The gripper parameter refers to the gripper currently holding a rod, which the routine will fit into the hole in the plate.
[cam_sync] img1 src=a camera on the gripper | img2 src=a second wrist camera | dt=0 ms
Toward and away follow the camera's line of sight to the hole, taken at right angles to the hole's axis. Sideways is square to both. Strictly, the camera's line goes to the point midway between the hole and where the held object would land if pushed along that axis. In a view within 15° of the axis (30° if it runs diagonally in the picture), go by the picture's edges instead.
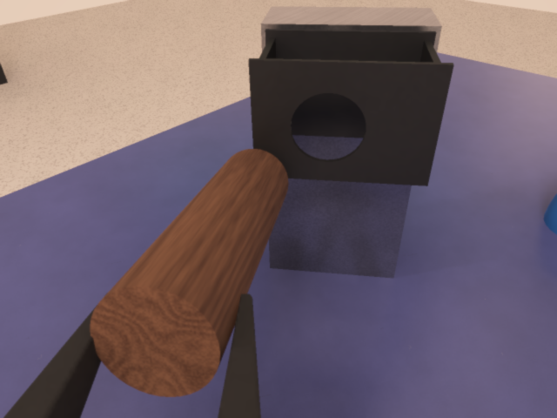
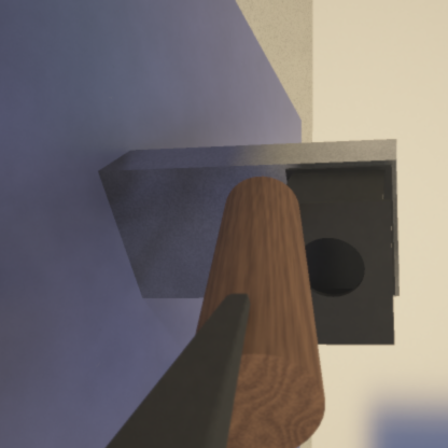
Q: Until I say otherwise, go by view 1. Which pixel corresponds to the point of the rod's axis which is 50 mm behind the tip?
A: (227, 226)
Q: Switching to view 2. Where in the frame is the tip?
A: (262, 211)
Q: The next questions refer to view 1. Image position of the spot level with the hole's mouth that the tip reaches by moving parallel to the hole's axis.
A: (256, 176)
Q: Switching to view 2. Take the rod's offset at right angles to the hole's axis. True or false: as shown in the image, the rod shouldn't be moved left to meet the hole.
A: True
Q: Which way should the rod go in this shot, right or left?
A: It should go right.
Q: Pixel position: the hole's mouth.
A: (330, 268)
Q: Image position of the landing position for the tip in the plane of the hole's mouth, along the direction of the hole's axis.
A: (265, 206)
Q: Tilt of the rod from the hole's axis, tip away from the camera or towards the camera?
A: Away
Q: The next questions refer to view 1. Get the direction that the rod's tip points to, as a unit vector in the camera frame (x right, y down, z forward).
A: [0.16, -0.38, 0.91]
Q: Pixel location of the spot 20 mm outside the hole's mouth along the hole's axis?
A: (325, 151)
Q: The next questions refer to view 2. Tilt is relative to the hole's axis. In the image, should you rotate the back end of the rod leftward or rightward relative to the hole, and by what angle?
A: Leftward, 11°
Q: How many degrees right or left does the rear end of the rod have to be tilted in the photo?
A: 11° left.
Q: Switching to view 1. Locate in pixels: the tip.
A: (254, 181)
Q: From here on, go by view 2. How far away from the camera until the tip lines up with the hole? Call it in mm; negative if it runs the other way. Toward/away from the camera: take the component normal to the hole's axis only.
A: 18.1
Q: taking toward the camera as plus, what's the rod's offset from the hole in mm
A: +18.1 mm
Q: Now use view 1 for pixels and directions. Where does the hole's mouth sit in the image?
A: (327, 129)
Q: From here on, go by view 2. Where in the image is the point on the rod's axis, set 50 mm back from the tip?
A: (260, 267)
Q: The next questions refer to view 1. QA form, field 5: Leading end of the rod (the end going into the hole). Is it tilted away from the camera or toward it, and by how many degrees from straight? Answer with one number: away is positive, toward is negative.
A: 13°
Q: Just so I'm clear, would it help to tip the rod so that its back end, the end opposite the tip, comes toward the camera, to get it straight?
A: No
